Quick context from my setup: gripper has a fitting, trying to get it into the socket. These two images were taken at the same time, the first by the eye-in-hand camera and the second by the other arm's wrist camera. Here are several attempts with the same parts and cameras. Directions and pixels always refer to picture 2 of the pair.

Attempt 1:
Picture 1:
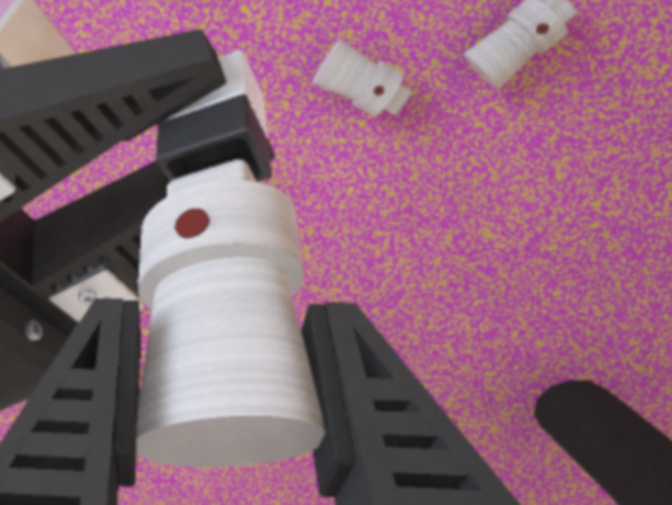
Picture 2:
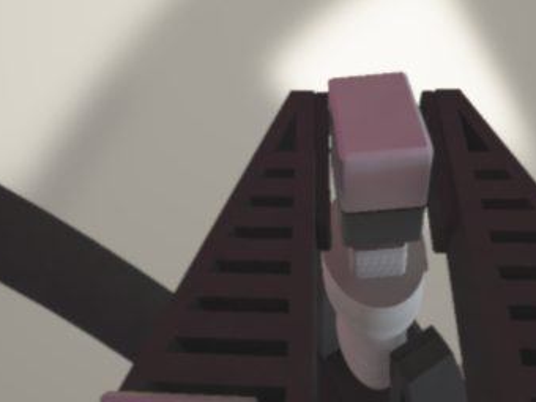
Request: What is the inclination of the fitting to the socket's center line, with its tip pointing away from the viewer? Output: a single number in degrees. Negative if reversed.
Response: 0

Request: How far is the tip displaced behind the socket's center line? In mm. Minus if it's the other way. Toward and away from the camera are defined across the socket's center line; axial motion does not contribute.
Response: 0

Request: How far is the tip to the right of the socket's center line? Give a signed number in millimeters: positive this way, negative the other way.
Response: 0

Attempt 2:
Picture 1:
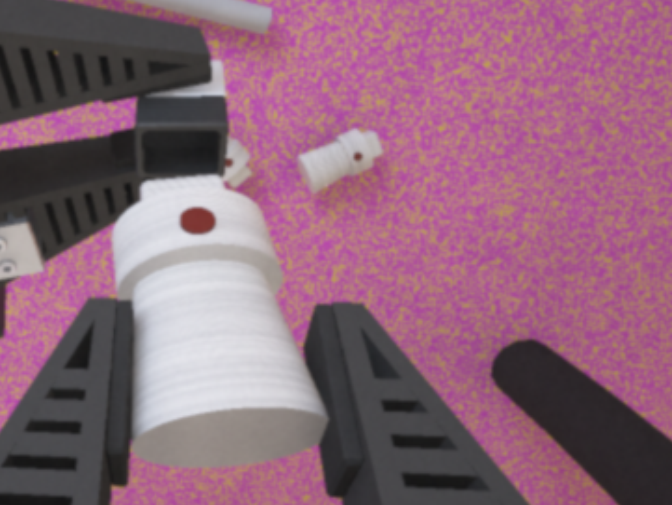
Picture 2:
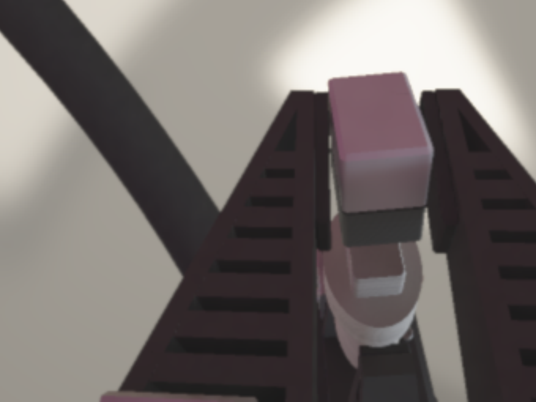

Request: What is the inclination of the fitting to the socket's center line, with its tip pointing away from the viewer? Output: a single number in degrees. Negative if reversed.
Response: -8

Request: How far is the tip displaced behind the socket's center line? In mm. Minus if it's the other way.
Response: 0

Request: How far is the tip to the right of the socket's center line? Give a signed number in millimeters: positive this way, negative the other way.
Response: 0

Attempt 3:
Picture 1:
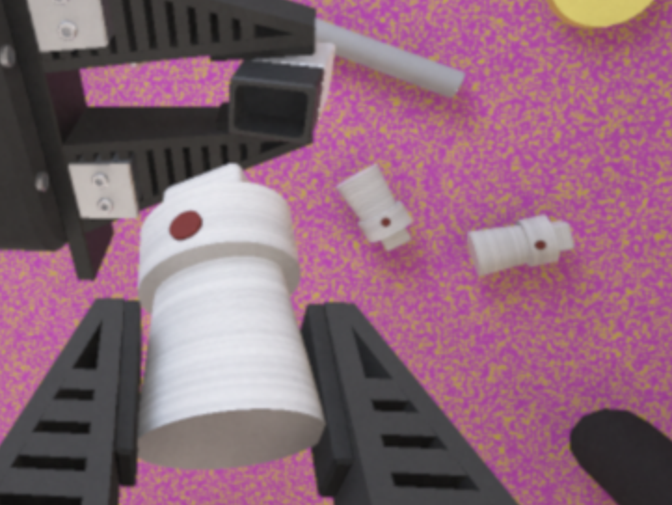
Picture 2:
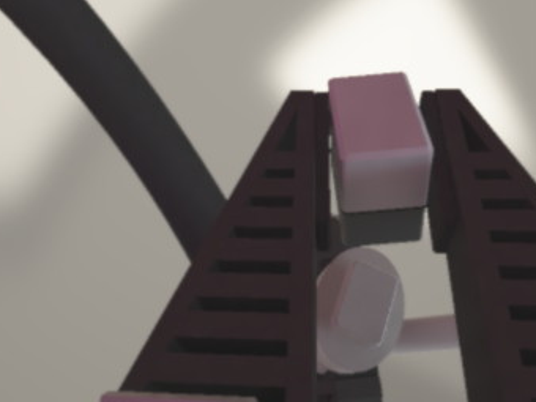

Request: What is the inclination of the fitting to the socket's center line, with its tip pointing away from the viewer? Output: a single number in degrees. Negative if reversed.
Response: -18

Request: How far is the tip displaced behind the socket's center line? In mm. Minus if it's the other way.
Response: -3

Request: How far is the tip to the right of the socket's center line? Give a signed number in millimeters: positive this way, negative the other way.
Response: -1
